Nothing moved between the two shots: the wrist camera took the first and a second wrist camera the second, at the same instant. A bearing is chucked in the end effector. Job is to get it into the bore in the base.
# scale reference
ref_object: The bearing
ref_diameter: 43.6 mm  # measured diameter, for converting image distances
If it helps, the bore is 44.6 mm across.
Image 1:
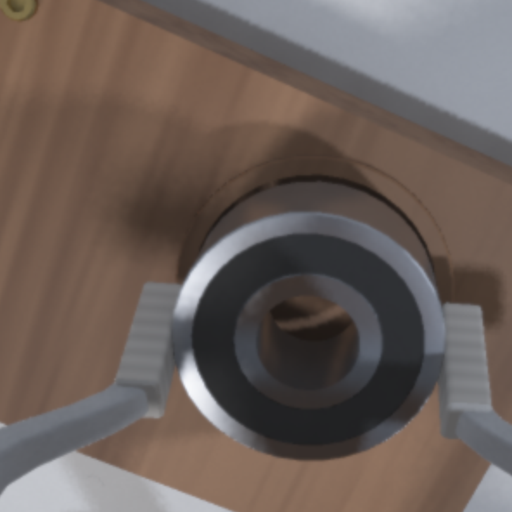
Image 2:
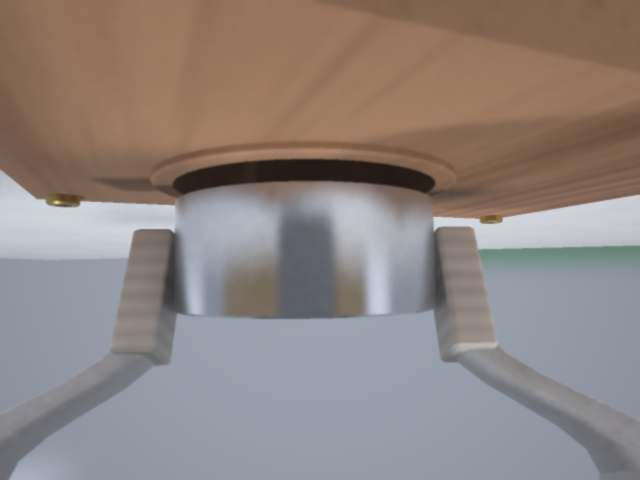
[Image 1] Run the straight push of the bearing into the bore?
Yes. It's lined up and straight, so slide it straight in.
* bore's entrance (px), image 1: x=314, y=292
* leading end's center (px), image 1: x=313, y=299
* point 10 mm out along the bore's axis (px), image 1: x=311, y=316
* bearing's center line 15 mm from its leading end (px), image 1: x=308, y=336
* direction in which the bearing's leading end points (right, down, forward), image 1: [0.02, -0.31, 0.95]
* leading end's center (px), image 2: x=305, y=206
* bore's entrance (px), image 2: x=305, y=190
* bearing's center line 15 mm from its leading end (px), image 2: x=306, y=293
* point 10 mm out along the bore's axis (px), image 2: x=305, y=247
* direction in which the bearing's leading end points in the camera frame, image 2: [-0.01, -1.00, 0.08]
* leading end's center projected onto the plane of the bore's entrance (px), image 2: x=305, y=190
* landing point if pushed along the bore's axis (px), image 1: x=314, y=292
